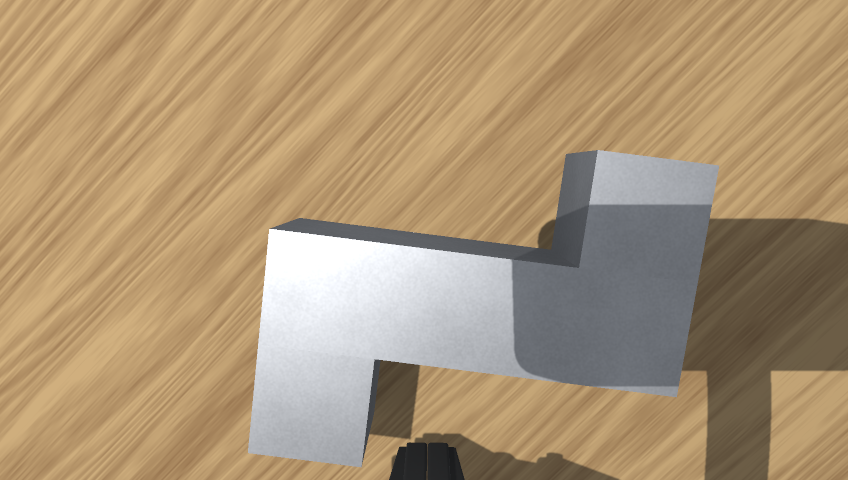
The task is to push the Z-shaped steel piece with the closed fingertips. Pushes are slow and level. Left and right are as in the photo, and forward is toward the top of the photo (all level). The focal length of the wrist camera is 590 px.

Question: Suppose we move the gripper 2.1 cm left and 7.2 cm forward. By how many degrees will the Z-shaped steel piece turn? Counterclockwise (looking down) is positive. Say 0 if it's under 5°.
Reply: -53
